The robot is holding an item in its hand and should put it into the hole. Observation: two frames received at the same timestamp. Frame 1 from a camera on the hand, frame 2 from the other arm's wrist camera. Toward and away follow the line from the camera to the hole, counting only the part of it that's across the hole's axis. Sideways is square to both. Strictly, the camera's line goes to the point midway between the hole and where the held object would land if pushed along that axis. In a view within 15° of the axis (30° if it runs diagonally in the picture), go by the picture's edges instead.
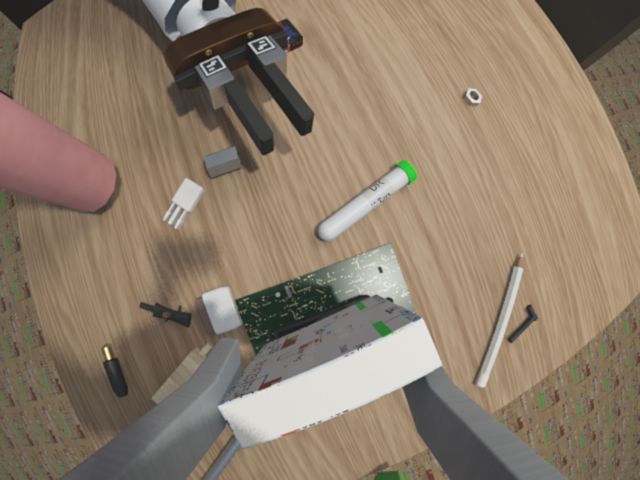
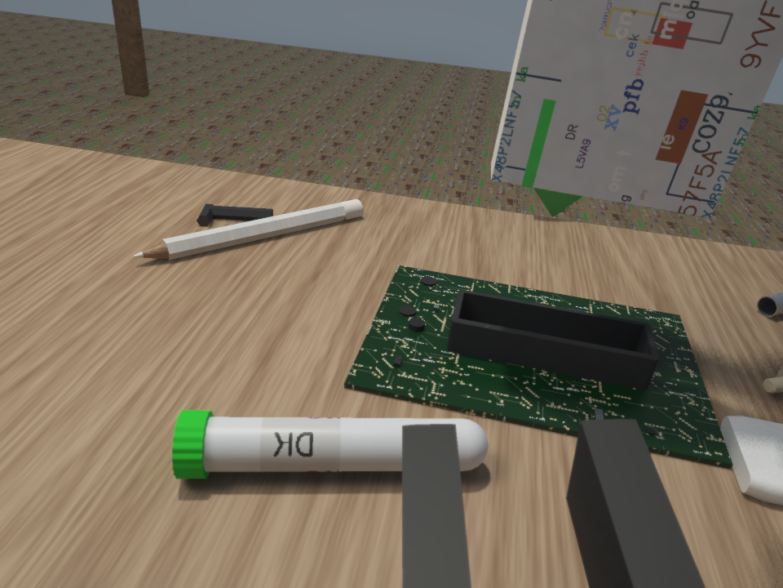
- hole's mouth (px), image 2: (552, 321)
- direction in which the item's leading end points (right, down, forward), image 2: [-0.13, 0.84, 0.53]
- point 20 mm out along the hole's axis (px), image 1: (329, 334)

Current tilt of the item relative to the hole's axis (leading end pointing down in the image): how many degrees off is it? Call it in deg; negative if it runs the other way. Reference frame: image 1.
0
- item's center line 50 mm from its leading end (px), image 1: (327, 357)

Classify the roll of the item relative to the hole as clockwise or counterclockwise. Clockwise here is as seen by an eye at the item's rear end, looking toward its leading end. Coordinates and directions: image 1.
counterclockwise
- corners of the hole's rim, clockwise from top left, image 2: (464, 292), (644, 325), (652, 354), (458, 318)
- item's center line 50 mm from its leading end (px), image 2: (647, 32)
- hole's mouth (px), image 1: (327, 329)
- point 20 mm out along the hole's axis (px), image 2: (563, 278)
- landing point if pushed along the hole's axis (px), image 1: (322, 319)

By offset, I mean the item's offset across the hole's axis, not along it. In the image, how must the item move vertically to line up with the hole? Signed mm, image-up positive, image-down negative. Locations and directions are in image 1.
-7.9 mm
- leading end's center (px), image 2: (595, 189)
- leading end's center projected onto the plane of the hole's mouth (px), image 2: (556, 334)
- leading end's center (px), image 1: (326, 334)

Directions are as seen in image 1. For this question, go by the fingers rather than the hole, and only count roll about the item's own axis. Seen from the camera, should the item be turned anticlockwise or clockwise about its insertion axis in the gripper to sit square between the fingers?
Clockwise

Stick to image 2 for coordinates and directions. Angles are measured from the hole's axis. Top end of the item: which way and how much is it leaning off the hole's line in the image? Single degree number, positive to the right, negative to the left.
3°

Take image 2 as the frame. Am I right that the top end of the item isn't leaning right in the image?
No
